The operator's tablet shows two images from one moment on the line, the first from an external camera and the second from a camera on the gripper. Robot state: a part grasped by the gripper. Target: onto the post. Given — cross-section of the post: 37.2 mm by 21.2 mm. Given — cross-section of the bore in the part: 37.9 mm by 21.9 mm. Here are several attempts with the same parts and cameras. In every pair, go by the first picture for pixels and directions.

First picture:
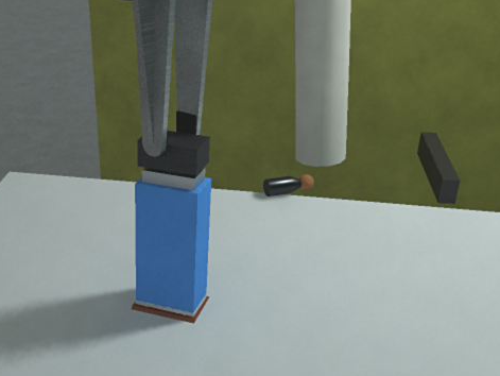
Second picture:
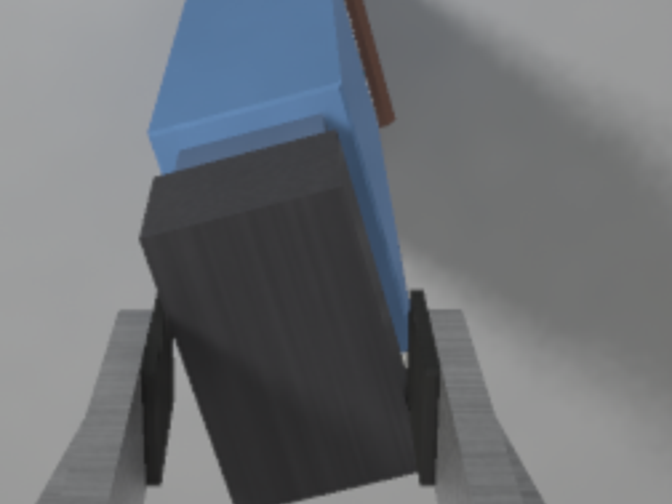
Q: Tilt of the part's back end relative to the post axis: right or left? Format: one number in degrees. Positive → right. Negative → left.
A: 0

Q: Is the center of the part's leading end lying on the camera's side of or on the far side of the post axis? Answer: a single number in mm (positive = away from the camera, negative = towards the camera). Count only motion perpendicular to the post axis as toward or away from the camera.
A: 0.1

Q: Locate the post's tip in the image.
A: [173, 168]

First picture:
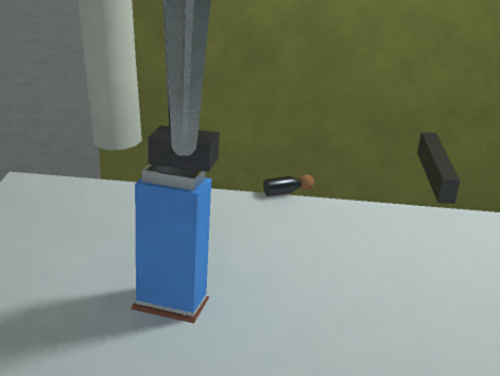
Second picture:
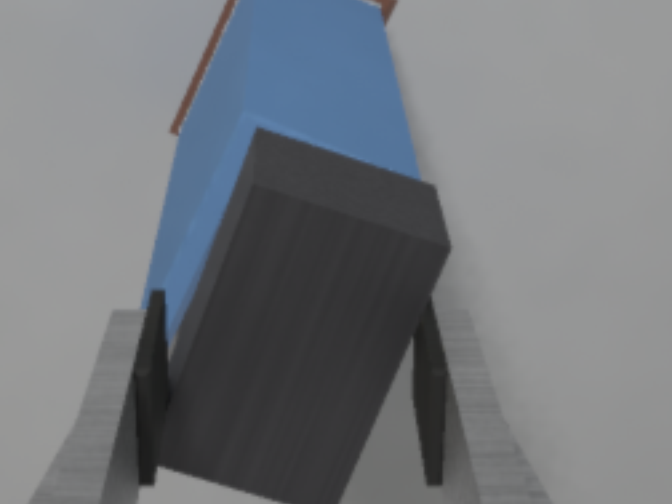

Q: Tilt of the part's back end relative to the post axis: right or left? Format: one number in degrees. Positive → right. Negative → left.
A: 0

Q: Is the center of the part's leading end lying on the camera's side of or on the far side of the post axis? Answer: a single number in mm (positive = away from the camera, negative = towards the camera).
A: -2.9

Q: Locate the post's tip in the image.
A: [173, 168]

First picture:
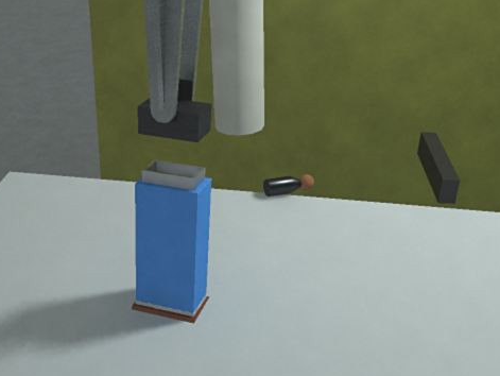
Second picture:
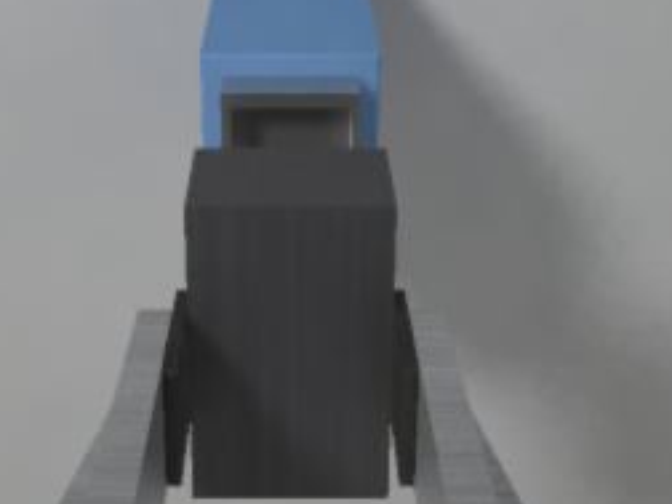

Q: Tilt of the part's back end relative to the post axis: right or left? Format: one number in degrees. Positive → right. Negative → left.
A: 0

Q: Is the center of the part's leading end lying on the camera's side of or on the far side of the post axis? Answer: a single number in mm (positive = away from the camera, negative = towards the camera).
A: 0.0

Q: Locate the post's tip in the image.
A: [173, 168]

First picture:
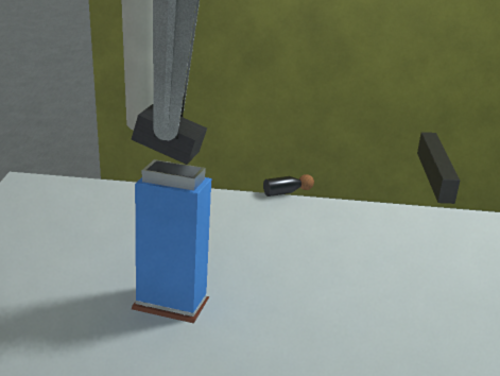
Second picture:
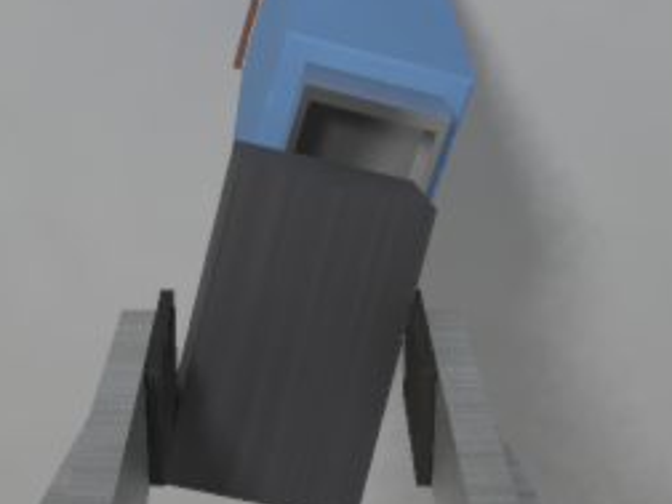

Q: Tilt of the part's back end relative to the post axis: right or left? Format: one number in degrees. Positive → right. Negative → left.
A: 15

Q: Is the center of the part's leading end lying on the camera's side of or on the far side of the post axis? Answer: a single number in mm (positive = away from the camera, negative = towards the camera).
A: 8.1

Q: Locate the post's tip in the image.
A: [173, 168]

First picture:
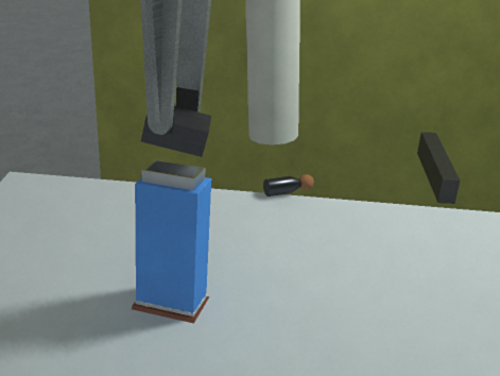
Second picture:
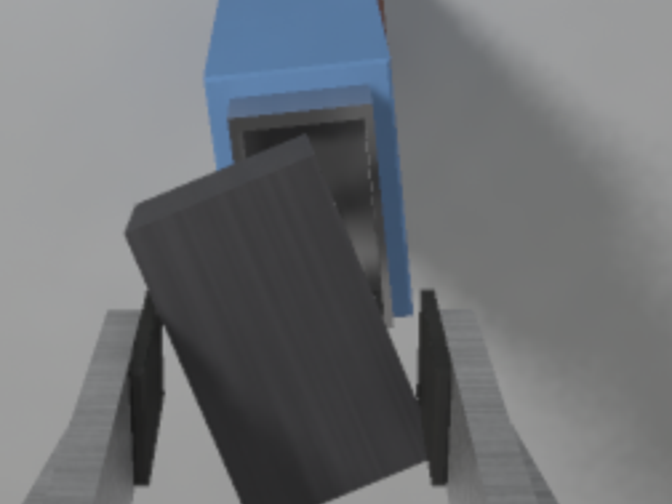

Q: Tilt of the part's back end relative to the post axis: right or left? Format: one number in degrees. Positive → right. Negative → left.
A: 11

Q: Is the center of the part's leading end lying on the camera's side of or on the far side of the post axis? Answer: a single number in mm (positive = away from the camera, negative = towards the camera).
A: 6.0

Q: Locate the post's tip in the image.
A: [173, 168]

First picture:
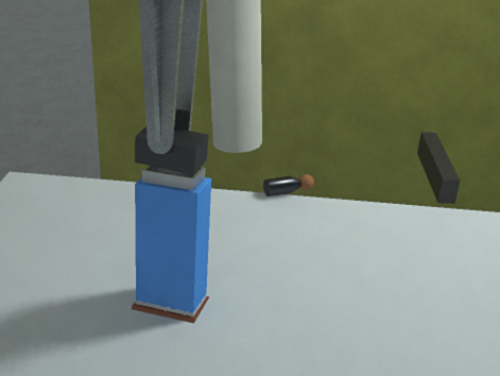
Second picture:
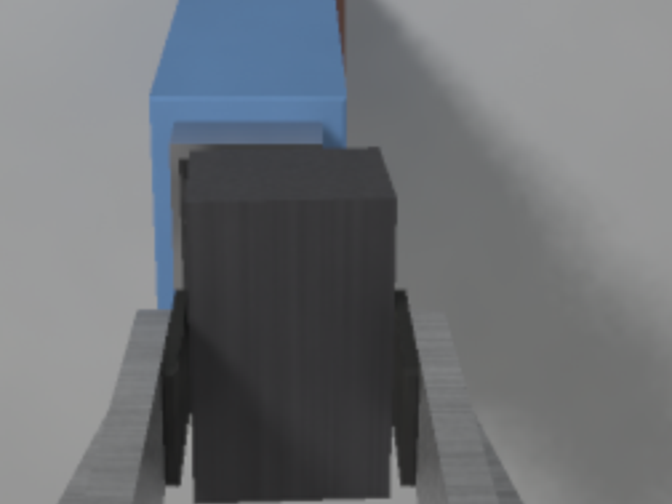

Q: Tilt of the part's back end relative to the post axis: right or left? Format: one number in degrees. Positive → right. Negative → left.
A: 2

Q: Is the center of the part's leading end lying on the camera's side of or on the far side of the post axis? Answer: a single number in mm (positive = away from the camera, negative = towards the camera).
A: -5.0

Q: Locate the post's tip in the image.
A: [173, 168]
